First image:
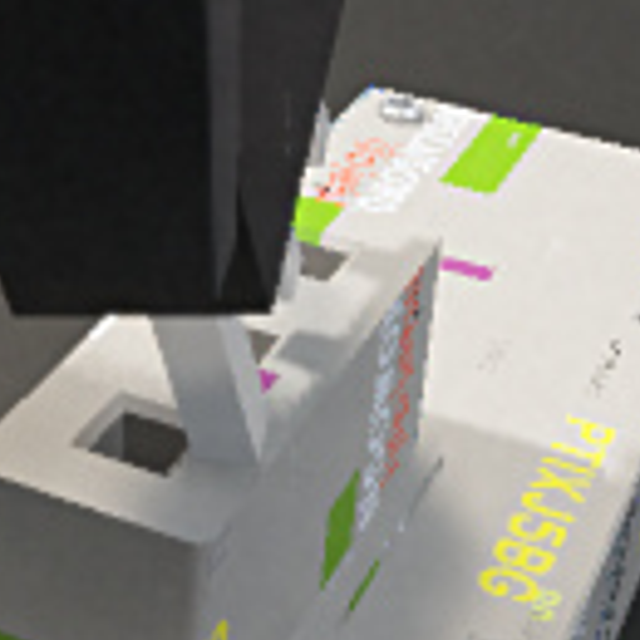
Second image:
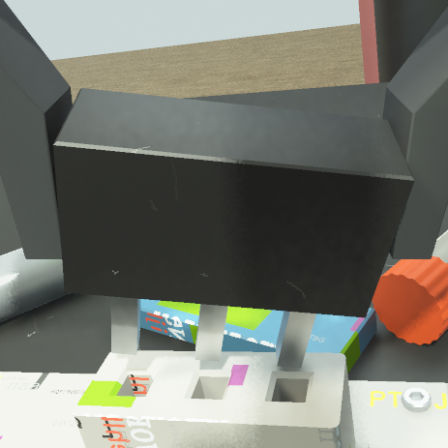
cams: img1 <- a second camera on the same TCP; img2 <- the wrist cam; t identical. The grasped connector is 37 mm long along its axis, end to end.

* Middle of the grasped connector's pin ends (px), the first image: (268, 281)
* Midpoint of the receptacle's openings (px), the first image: (231, 334)
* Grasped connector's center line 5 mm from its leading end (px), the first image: (252, 220)
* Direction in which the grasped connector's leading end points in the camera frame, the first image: [0.21, 0.77, 0.60]
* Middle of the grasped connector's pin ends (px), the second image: (207, 350)
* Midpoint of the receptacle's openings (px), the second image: (209, 383)
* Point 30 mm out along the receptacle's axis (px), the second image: (165, 199)
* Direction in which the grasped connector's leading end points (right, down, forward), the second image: [-0.11, 0.79, 0.60]
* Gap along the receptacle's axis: 4.4 mm
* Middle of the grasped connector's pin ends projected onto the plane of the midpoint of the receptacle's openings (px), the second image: (213, 374)
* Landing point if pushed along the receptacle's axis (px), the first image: (263, 343)
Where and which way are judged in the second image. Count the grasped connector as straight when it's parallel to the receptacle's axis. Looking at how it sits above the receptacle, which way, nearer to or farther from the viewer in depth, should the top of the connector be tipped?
Away from the viewer
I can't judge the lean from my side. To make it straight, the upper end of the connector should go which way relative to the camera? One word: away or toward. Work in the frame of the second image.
away
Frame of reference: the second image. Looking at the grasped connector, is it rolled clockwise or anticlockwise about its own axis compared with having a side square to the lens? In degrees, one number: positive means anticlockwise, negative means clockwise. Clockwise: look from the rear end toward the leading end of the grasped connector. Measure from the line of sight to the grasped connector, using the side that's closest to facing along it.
3.9
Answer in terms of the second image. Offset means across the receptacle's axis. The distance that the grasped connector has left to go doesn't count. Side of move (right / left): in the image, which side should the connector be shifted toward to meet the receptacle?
Left
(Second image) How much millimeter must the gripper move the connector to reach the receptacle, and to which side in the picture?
0.8 mm to the left
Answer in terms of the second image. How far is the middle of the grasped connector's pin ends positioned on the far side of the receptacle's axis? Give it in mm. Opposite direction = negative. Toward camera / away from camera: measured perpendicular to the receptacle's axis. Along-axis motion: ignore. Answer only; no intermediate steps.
2.0
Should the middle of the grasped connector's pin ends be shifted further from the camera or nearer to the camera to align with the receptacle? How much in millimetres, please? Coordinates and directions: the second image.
2.0 mm nearer
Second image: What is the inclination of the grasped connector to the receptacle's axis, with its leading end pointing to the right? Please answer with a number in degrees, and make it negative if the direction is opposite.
-13.5
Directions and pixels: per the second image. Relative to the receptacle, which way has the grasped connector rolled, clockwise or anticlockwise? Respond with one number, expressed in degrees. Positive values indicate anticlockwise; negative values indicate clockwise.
12.8
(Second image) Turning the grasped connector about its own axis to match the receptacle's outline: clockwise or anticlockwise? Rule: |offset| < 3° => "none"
Clockwise
